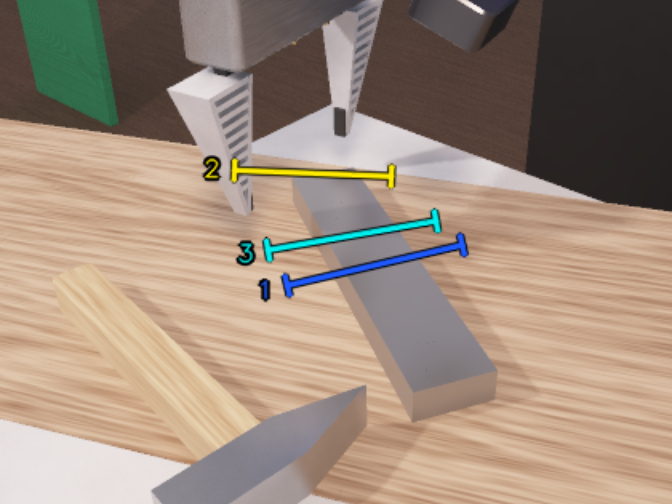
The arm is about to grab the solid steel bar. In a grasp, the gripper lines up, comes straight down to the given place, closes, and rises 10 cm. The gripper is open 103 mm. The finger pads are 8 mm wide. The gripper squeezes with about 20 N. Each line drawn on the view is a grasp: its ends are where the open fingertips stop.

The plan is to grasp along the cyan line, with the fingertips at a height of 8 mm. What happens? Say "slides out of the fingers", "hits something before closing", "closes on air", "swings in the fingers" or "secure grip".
swings in the fingers
